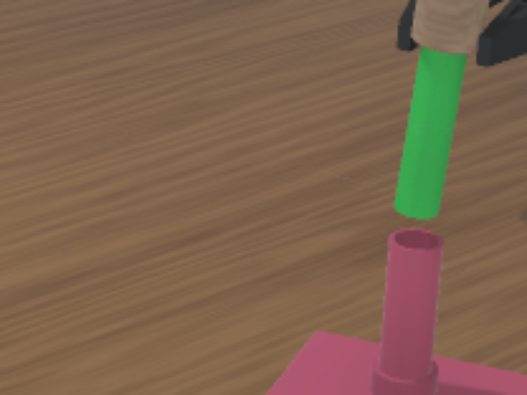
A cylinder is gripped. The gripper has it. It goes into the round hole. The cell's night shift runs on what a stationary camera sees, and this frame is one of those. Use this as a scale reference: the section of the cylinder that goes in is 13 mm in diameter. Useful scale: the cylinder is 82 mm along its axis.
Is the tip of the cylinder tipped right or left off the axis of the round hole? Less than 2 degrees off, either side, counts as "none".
Left

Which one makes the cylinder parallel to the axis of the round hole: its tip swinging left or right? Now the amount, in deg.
Right, 4 degrees

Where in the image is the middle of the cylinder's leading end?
(416, 209)

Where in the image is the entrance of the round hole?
(416, 239)

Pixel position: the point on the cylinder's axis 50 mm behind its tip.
(445, 46)

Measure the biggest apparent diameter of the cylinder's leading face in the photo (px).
45 px

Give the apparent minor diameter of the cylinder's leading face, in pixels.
18 px

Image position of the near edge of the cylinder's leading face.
(415, 218)

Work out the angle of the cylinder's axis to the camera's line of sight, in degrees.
66 degrees

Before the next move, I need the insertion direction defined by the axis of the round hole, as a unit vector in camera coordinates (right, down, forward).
[-0.07, 0.92, 0.38]

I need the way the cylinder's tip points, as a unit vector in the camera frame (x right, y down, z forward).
[-0.14, 0.91, 0.39]

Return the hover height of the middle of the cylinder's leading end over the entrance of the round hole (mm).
9 mm

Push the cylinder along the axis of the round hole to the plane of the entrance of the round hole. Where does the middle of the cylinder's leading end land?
(413, 239)
